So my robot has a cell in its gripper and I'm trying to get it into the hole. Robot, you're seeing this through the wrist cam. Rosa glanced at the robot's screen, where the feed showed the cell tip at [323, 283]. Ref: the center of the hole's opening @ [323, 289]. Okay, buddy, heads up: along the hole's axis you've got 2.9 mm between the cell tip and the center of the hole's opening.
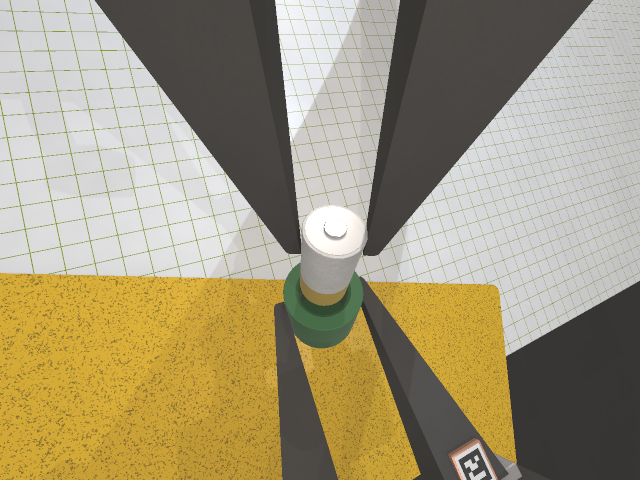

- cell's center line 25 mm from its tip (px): [328, 260]
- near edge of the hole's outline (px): [321, 314]
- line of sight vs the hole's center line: 25.1 degrees
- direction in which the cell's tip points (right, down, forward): [-0.08, 0.56, 0.82]
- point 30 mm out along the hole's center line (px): [325, 261]
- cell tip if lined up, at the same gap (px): [323, 287]
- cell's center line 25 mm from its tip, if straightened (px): [325, 259]
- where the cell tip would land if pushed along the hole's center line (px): [323, 285]
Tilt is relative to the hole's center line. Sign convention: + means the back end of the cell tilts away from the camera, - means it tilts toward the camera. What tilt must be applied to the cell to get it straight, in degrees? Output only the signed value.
+1.6
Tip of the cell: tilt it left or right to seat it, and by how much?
Right by 3.3°
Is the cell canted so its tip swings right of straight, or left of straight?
Left
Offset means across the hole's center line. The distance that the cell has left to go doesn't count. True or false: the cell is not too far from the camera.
False
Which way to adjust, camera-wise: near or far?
Near.
